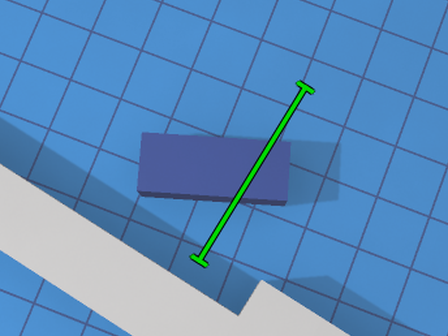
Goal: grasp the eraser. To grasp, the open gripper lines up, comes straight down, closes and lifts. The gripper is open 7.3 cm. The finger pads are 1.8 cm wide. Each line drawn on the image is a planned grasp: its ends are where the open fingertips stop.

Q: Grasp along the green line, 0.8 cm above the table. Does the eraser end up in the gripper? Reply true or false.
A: true
